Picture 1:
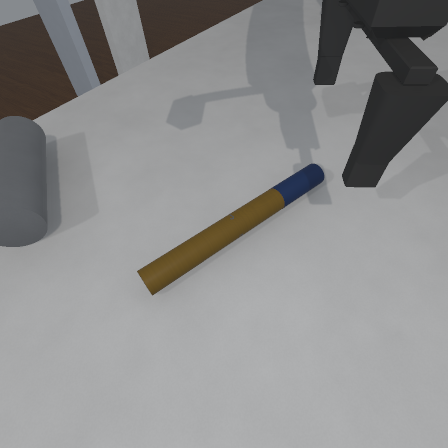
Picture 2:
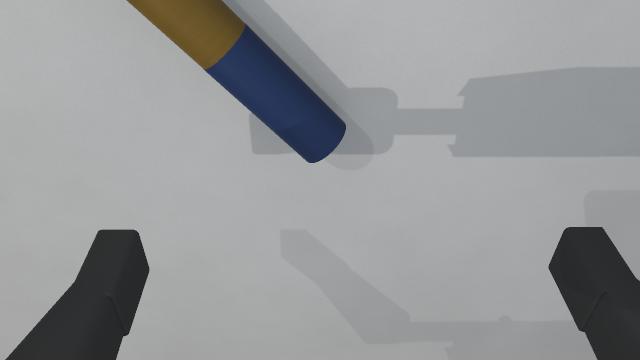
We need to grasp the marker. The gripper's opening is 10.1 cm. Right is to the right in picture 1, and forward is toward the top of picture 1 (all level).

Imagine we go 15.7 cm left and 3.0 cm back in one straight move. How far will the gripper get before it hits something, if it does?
All the way
